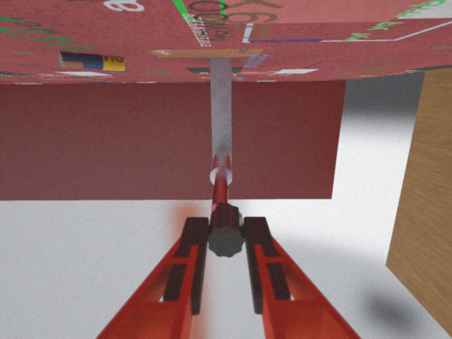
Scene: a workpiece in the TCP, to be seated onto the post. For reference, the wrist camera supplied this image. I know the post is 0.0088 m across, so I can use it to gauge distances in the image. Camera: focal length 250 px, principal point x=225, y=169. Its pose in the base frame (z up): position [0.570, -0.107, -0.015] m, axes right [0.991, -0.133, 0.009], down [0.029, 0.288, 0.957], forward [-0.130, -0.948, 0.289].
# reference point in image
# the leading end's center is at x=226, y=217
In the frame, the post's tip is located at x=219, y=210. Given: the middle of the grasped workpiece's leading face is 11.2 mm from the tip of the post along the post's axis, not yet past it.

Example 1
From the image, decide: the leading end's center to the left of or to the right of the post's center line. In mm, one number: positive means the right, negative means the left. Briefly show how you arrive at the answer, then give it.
Leading end at x=226, y=217, post at x=219, y=210
Gap along the axis ≈ 11.2 mm
Pushed straight on, it lands at x=226, y=206
Its miss has a component of 6.6 px to the right
Scale that way ≈ 1.97 px/mm
Offset = 6.6 / 1.97 = 3.4 mm
Final answer: 3.4
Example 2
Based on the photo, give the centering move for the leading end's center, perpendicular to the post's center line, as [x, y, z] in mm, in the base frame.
[-3.4, 0.5, 1.8]
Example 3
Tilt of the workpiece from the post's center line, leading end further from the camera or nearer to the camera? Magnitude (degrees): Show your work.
If it were straight, the workpiece would be seen about 28° from end-on
It's seen about 29° from end-on
Its rear end leans 29 - 28 = 1° further from the camera, so its leading end points nearer to the camera
Final answer: Nearer, 1 deg
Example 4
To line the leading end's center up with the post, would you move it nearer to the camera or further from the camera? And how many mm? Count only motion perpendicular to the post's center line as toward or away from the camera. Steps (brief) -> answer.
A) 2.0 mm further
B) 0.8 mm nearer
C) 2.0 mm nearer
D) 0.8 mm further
Leading end at x=226, y=217, post at x=219, y=210
Gap along the axis ≈ 11.2 mm
Pushed straight on, it lands at x=226, y=206
Its miss has a component of 3.5 px nearer to the camera
Scale that way ≈ 1.79 px/mm
Offset = 3.5 / 1.79 = 2.0 mm
Final answer: A
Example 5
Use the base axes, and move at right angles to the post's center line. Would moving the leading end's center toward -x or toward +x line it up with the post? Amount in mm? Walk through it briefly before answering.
Move to the right ≈ -3.3 mm, along [0.99, -0.14, 0.03]
Move further from the camera ≈ 1.9 mm, along [-0.03, 0.00, 1.00]
x: -3.3 × 0.99 + 1.9 × -0.03 = -3.3 mm
Final answer: -x, 3.3 mm
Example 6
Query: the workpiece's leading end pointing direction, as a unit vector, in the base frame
[-0.11, -0.99, -0.03]
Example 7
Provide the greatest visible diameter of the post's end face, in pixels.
17 px
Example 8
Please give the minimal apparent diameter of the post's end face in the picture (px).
16 px
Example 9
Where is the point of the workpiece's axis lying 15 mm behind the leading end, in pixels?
x=225, y=235
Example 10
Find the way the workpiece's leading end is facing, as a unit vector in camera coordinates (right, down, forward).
[0.02, -0.32, 0.95]
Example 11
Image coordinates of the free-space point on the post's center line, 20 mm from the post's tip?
x=218, y=230
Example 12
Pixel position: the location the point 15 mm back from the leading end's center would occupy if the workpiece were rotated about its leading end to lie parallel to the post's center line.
x=226, y=234
